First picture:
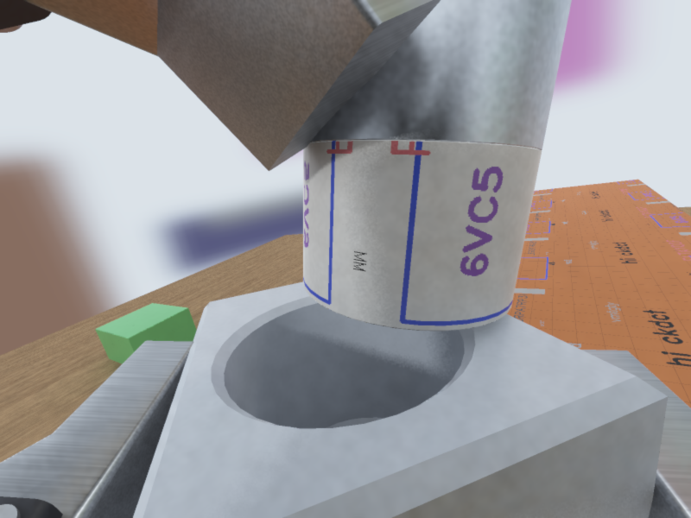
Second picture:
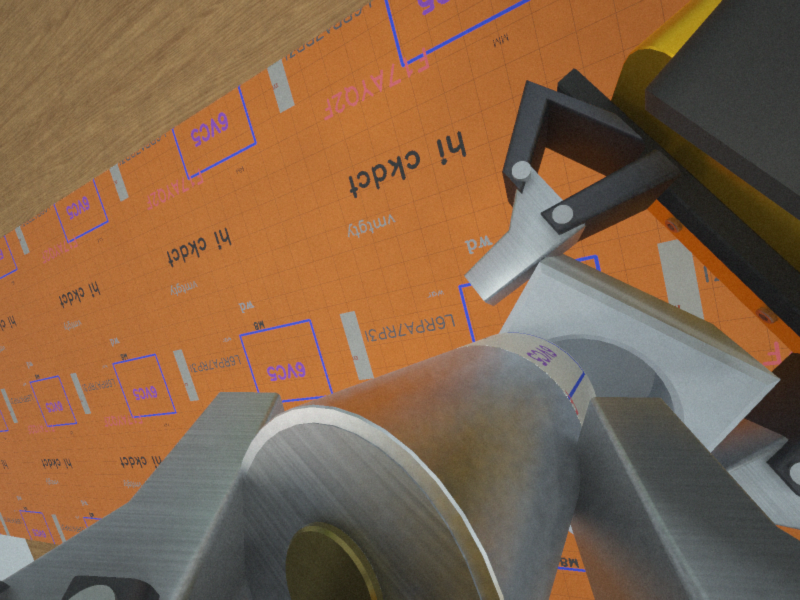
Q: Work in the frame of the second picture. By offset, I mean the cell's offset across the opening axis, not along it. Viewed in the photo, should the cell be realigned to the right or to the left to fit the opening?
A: Right
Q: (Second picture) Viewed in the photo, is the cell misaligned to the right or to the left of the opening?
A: Left
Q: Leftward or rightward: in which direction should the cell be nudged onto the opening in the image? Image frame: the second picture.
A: Rightward
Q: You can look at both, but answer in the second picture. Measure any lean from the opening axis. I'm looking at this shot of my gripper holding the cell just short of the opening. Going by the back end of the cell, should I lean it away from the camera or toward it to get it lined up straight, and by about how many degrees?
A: Away from the camera, 6°
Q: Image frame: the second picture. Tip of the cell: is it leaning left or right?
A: Right.
